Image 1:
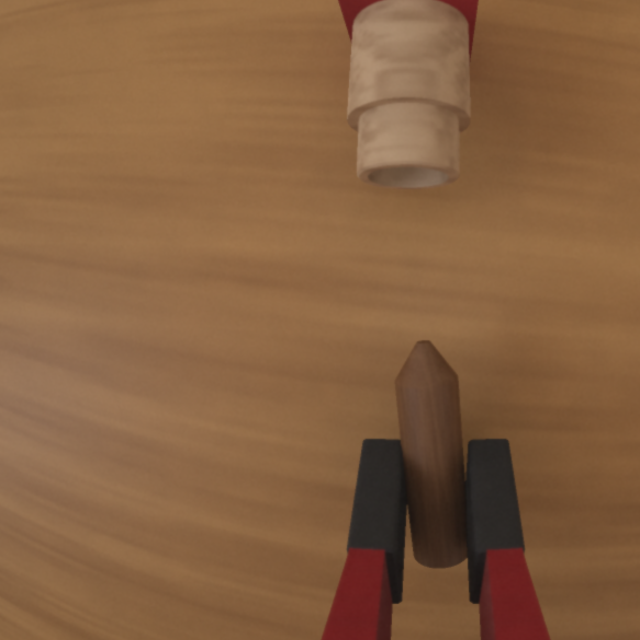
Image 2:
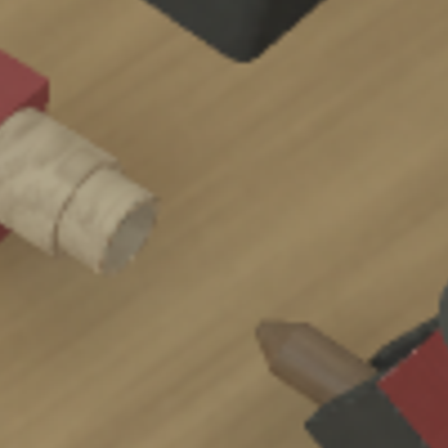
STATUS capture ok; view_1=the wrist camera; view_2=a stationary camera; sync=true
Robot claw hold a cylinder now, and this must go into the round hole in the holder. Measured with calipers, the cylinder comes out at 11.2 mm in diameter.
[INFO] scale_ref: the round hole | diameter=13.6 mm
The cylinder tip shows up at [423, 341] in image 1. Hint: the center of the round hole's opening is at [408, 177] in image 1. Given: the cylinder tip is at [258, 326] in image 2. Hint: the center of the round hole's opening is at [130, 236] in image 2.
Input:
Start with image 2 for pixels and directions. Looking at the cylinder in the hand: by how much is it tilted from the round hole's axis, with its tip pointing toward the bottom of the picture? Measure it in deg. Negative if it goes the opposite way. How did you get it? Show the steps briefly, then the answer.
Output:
Tip at [258, 326]
10 mm back along its center line: [303, 358]
If it were straight, that would be at [303, 354]
The difference has a component of 2.2 px toward the bottom of the picture
At about 5.61 px/mm, that's 2.2 / 5.61 = 0.4 mm
Its back end leans asin(0.4 / 10) = 2° that way, so its tip points toward the top of the picture
Answer: -2
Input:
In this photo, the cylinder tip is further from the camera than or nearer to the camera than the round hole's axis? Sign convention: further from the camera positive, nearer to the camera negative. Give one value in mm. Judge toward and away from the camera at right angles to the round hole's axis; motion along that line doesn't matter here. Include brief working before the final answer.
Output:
Image 2: tip at [258, 326], round hole at [130, 236]
Image 1: tip at [423, 341], round hole at [408, 177]
Let g be the gap along the axis, d the offset away from image 2's camera, and s the offset downward in image 2
s ≈ 1.6 mm
In image 2 it looks 27.8 mm out along the axis: 0.93 g + 0.37 d = 27.8
In image 1 it looks 2.8 mm across the axis (right is positive): 0.66 d - 0.75 s = 2.8
Solving: g = 27.5 mm, d = 6.1 mm
Answer: 6.1
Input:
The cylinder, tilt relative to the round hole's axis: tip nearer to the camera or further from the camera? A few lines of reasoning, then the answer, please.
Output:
If it were straight, the cylinder would be seen about 71° from end-on
It's seen about 80° from end-on
Its back end leans 80 - 71 = 9° further from the camera, so its tip points nearer to the camera
Answer: Nearer
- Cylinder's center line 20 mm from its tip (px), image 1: [432, 446]
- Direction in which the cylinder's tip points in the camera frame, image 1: [-0.07, -1.00, -0.06]
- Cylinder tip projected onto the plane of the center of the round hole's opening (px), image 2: [136, 250]
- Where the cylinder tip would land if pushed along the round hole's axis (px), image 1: [423, 186]
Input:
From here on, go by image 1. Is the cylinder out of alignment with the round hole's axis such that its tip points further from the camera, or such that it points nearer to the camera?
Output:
Nearer
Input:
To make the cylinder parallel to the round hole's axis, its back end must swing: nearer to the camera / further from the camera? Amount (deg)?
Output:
9° nearer
